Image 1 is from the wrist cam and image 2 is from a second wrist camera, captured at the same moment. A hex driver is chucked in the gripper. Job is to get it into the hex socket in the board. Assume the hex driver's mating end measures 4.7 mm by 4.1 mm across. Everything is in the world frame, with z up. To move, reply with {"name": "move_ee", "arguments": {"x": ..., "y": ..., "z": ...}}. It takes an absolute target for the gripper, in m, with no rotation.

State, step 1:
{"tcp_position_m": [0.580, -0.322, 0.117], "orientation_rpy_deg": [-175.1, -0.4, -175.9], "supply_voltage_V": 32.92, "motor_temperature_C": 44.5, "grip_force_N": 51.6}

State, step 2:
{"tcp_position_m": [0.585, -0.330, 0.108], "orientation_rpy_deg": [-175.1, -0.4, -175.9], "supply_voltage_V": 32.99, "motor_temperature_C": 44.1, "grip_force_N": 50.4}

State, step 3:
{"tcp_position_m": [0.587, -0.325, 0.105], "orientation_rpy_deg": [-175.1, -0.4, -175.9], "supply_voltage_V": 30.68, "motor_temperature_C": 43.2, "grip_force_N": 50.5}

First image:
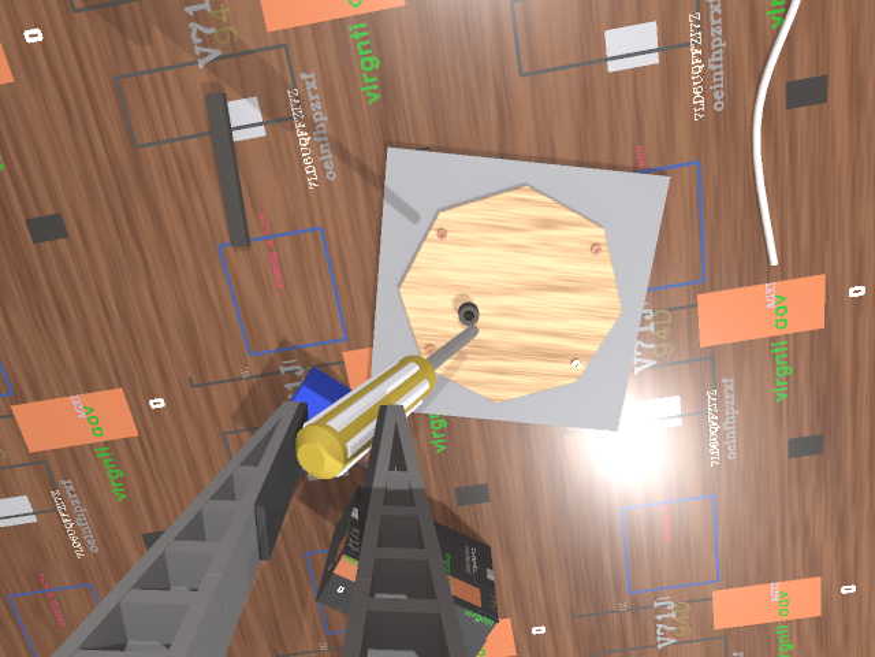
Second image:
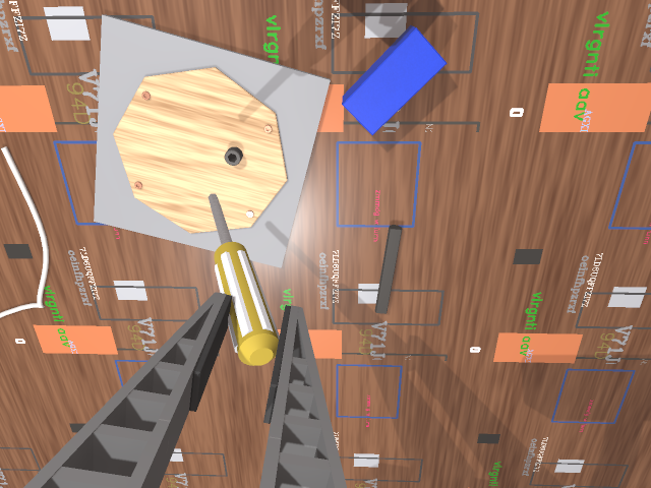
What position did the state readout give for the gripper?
[0.587, -0.325, 0.105]

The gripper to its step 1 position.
{"name": "move_ee", "arguments": {"x": 0.580, "y": -0.322, "z": 0.117}}
